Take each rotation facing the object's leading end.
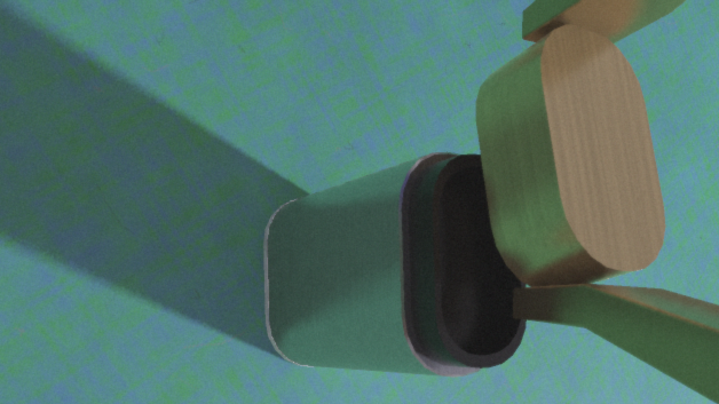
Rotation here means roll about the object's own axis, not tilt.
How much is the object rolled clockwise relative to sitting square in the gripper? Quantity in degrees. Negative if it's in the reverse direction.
4
